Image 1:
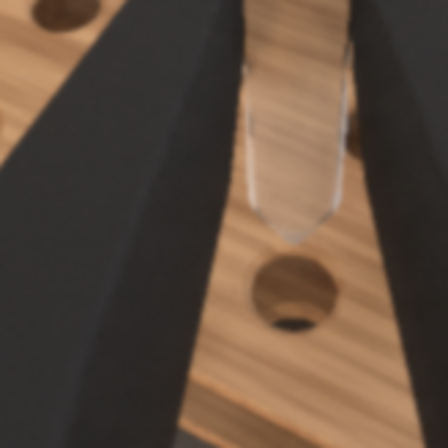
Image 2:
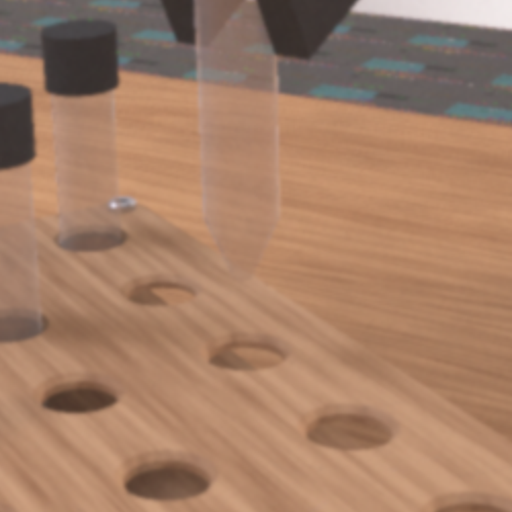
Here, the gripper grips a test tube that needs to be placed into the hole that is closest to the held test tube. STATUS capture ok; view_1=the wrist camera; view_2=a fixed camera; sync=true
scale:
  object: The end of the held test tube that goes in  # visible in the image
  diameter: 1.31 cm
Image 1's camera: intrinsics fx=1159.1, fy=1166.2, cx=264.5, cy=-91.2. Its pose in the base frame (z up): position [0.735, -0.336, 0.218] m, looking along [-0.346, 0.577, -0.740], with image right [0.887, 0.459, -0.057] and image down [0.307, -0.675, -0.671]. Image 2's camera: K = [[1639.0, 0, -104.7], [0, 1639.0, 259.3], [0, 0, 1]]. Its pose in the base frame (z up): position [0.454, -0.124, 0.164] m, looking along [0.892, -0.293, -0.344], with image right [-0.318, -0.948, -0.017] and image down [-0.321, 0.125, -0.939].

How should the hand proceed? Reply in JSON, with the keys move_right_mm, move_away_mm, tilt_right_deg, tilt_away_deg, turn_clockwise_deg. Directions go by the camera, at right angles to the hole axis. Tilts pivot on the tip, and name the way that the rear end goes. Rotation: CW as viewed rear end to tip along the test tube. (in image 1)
{"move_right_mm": 0.0, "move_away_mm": -0.3, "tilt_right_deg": 0, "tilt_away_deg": 0, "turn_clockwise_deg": 0}
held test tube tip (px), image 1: (294, 234)
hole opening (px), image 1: (294, 286)
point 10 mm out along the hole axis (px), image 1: (294, 252)
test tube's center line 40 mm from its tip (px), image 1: (296, 60)
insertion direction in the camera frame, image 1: [0.02, 0.73, 0.69]
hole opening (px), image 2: (245, 351)
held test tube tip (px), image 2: (243, 277)
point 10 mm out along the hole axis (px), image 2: (244, 300)
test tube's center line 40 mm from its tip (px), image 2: (236, 59)
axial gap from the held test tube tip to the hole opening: 14.6 mm
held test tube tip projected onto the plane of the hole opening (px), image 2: (244, 351)
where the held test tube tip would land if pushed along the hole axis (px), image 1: (294, 284)
